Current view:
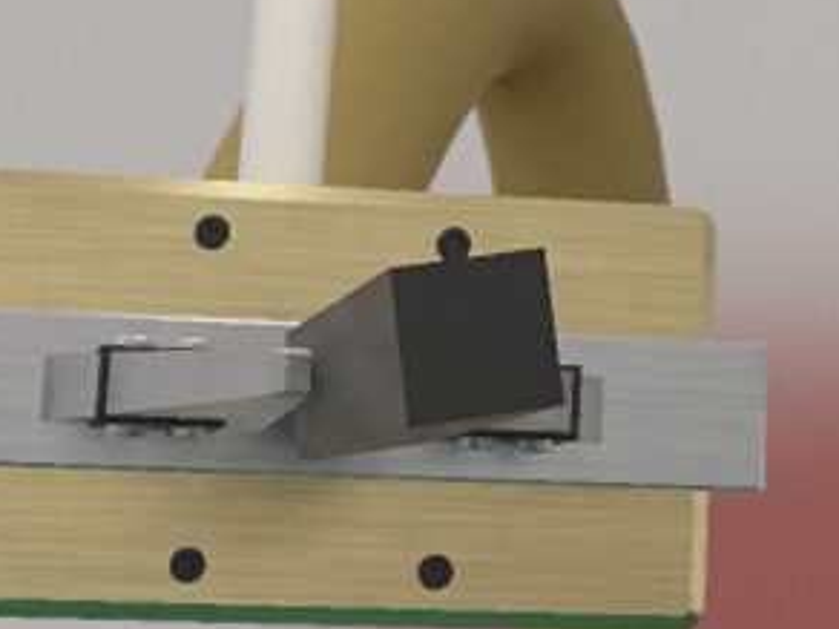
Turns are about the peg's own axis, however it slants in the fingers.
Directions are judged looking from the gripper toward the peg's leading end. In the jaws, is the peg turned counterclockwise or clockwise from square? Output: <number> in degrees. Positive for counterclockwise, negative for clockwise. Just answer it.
-10
